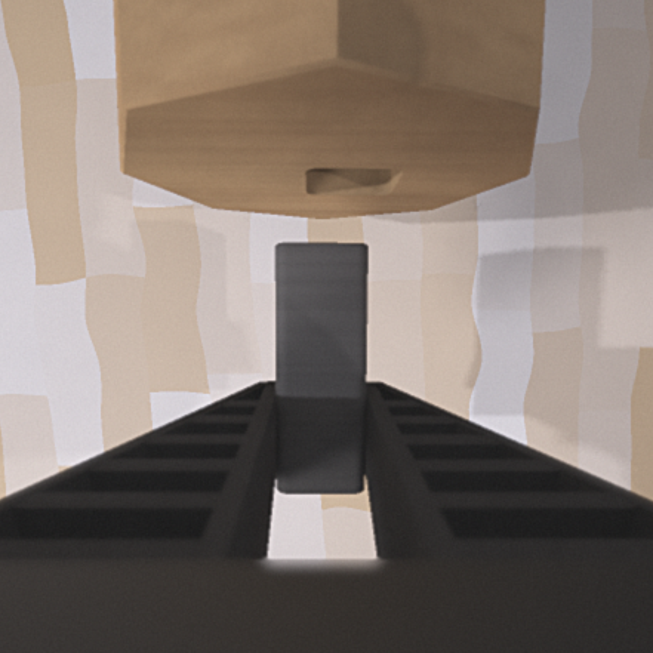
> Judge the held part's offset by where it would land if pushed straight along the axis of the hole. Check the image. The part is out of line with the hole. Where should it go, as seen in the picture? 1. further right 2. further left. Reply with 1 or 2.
1
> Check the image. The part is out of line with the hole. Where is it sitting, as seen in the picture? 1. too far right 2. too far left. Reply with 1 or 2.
2
